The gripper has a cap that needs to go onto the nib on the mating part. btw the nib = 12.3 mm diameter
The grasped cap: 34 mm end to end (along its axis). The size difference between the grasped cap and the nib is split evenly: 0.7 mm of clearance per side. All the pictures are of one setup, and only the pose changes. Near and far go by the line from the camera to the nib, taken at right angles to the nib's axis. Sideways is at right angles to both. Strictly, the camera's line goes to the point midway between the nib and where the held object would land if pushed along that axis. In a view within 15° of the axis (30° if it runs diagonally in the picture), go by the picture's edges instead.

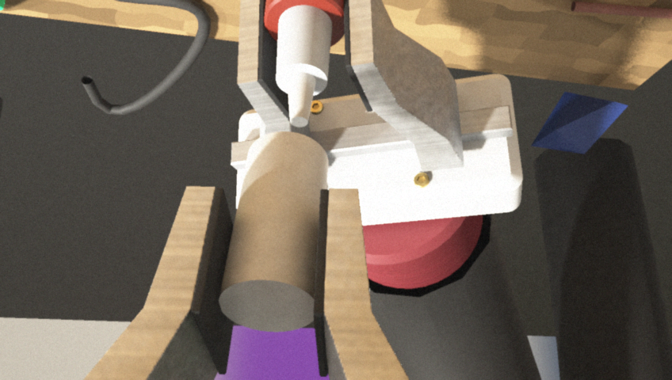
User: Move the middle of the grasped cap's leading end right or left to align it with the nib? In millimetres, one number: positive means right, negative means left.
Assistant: 2

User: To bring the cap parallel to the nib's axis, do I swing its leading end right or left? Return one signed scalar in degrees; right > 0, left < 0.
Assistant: -2

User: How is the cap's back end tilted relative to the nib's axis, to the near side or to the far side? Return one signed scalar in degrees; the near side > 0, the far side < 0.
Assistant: 13

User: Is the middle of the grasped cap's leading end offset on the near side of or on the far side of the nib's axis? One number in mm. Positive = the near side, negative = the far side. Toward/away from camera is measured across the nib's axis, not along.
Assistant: 0
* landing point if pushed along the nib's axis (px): (291, 121)

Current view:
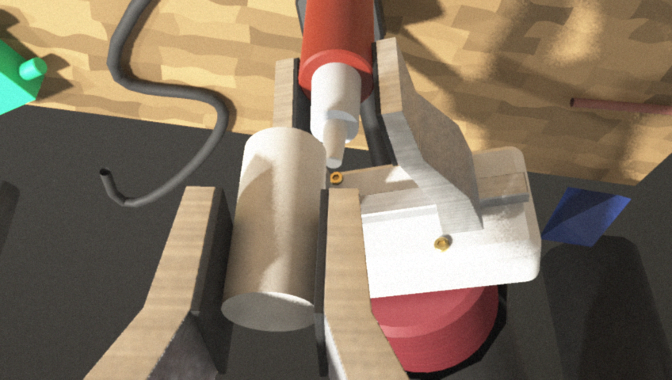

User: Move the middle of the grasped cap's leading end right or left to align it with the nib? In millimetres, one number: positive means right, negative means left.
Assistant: 10

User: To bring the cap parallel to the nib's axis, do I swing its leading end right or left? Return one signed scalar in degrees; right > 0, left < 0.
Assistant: 0

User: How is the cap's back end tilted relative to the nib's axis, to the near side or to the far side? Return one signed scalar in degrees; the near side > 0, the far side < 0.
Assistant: -5

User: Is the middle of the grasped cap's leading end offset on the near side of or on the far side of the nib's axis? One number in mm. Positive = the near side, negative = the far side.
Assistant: 9
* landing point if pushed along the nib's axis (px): (288, 127)

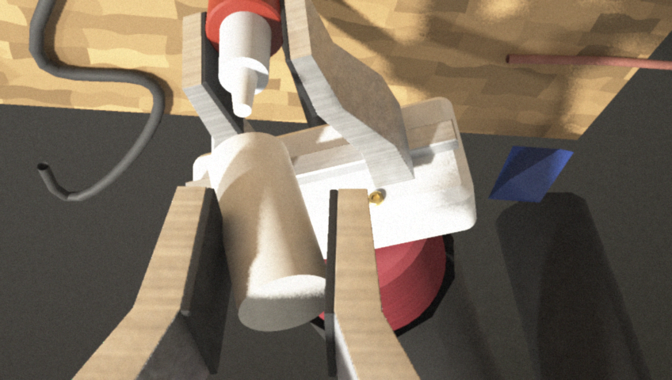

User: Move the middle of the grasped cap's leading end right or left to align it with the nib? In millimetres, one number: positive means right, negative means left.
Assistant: -2

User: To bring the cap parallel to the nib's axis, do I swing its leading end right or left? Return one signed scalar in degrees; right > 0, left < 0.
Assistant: 12

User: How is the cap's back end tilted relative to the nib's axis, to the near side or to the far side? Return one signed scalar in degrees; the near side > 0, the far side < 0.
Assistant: 4

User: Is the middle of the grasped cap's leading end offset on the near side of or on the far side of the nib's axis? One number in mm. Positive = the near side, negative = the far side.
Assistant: -1
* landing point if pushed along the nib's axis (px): (250, 114)

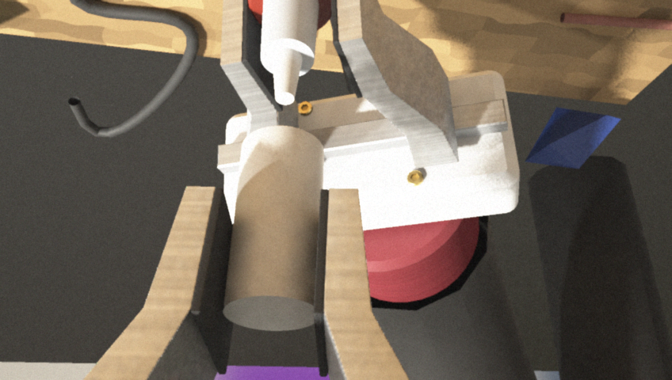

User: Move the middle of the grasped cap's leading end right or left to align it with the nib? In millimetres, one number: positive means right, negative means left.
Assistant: 0

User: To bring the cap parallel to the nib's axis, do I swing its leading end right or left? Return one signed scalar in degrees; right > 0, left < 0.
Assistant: 0

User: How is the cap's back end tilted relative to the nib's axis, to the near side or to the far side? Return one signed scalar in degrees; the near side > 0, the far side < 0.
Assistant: 0

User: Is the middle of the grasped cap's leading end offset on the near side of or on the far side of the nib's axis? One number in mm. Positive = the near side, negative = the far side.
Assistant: -5
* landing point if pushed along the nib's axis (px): (285, 115)

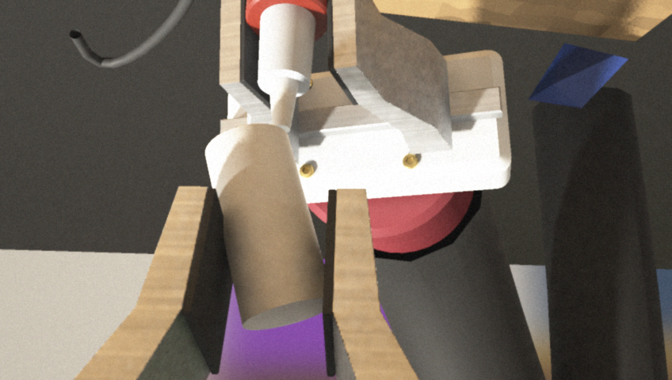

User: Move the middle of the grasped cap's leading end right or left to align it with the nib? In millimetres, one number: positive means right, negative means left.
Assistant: 6

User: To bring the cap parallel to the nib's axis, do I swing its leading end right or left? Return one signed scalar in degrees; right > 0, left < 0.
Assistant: 17

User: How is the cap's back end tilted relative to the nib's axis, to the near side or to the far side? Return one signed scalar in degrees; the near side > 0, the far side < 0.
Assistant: 4

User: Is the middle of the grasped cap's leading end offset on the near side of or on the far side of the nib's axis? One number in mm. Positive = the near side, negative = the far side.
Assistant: 6
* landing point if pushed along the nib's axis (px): (250, 113)

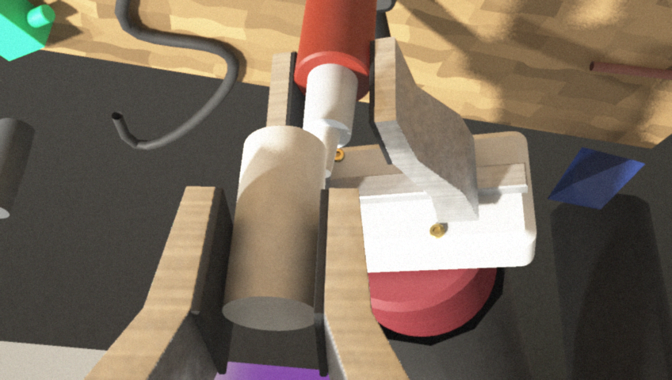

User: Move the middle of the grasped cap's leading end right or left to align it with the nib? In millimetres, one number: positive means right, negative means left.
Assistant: 8

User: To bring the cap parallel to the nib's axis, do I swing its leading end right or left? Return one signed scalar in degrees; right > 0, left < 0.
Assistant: 3

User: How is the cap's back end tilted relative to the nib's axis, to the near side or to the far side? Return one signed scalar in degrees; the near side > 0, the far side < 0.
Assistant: 0

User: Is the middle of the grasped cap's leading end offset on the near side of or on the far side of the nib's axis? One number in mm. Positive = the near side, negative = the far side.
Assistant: 13
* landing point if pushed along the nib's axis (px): (288, 132)

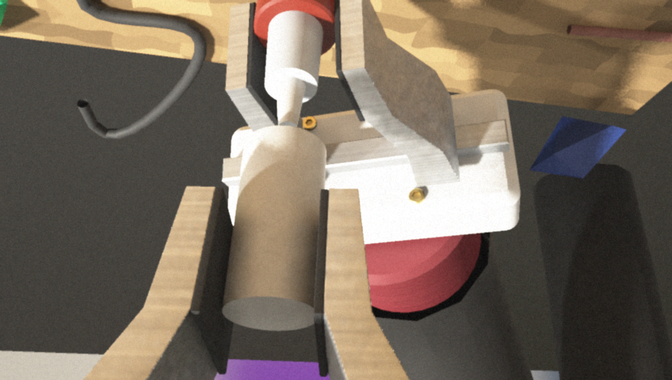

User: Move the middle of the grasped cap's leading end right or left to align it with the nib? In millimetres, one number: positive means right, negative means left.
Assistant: 0

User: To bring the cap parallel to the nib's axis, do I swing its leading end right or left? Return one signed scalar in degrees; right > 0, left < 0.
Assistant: 0

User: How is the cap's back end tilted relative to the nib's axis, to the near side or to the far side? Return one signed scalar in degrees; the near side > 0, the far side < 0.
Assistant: 0

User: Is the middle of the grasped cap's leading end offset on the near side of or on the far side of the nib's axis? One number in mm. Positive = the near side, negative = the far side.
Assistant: 0
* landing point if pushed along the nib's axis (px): (287, 127)

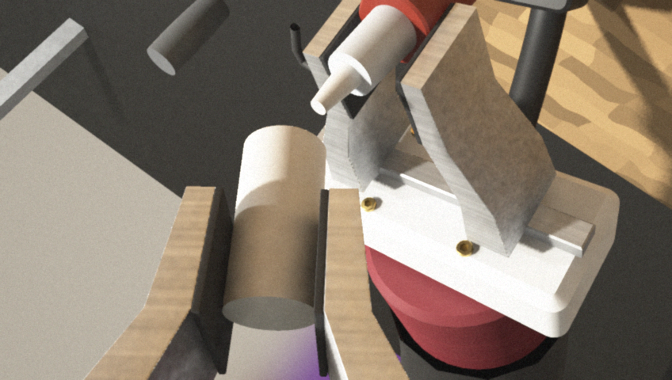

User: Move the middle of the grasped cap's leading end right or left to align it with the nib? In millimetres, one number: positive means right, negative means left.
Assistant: -1

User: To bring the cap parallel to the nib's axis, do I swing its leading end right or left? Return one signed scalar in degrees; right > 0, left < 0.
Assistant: 30

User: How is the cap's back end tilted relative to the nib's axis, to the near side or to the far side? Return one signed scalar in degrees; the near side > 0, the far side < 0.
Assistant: 19

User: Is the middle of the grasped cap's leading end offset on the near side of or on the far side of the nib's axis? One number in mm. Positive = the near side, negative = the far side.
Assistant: -1
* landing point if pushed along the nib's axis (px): (320, 113)
